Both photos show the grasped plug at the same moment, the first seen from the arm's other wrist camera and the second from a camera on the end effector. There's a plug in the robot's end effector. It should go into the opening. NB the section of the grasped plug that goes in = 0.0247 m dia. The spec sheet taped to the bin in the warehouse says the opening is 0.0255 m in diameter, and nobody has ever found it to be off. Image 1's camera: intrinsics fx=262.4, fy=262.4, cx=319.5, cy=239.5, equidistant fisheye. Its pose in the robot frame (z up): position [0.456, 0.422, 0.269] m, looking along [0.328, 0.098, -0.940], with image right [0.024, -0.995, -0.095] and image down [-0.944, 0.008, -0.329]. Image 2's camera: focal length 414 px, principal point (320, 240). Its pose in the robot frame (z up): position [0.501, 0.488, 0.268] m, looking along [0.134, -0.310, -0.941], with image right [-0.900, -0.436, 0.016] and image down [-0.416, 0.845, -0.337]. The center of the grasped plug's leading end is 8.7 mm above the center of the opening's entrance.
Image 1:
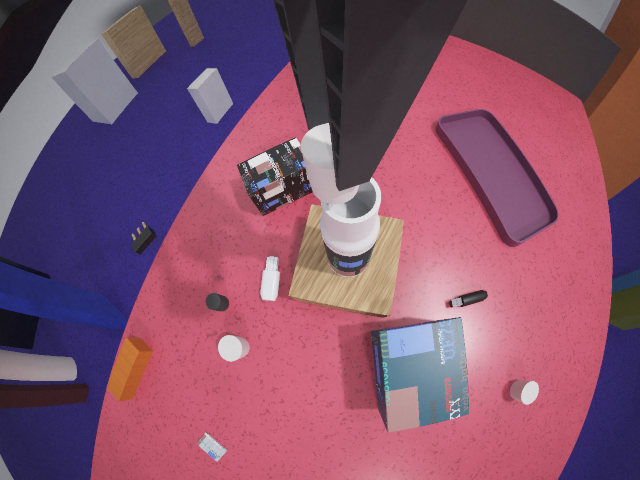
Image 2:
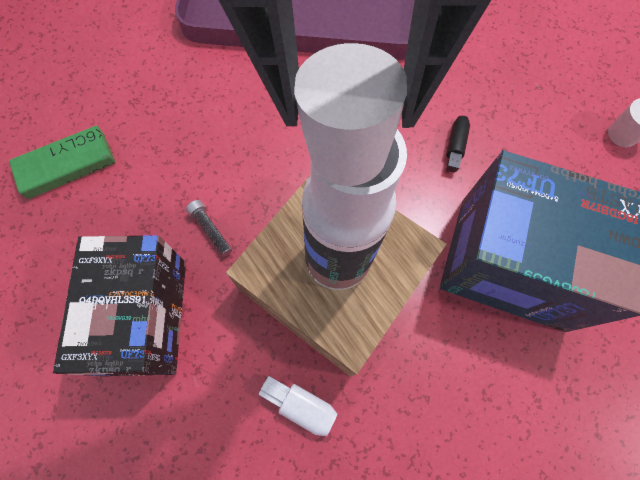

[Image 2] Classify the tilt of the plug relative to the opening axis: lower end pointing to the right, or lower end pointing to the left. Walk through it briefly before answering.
Lower end at (348, 153)
20 mm back along its center line: (349, 104)
If it were straight, that would be at (355, 109)
The difference has a component of 6.1 px to the left
At about 4.1 px/mm, that's 6.1 / 4.1 = 1.5 mm
Its rear end leans asin(1.5 / 20) = 4° that way, so its lower end points to the right
Answer: Right
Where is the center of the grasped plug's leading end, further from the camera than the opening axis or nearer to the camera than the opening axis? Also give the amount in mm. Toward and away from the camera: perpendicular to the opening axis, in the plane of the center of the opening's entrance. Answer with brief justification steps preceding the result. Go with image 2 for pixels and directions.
Image 2: lower end at (348, 153), opening at (358, 151)
Image 1: lower end at (334, 184), opening at (350, 195)
Let g be the gap along the axis, d the offset away from image 2's camera, and s the offset to the right in image 2
s ≈ -2.9 mm
In image 2 it looks -1.2 mm out along the axis: 0.54 g + 0.84 d + 0.02 s = -1.2
In image 1 it looks -7.4 mm across the axis (right is positive): 0.95 d + 0.31 s = -7.4
Solving: g = 8.5 mm, d = -6.8 mm
Answer: Nearer, 6.8 mm
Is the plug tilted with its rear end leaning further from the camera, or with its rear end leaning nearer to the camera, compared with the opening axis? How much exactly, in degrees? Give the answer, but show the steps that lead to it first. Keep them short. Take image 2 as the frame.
Lower end at (348, 153)
20 mm back along its center line: (349, 104)
If it were straight, that would be at (355, 109)
The difference has a component of 4.8 px further from the camera
At about 3.41 px/mm, that's 4.8 / 3.41 = 1.4 mm
Its rear end leans asin(1.4 / 20) = 4° that way, so its lower end points nearer to the camera
Answer: Further, 4 deg
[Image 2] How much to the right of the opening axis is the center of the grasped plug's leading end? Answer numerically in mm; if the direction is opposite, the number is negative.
-2.9
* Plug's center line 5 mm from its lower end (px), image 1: (334, 178)
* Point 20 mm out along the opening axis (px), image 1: (351, 172)
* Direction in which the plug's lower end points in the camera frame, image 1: [0.05, 0.41, 0.91]
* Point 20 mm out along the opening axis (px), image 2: (366, 110)
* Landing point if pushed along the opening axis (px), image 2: (346, 168)
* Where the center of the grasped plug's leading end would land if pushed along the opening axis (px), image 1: (335, 193)
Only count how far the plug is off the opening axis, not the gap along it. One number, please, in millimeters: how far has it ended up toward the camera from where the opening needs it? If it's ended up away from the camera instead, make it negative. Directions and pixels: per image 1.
-1.0 mm
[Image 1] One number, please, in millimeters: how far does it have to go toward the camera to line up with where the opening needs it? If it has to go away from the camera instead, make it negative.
+1.0 mm
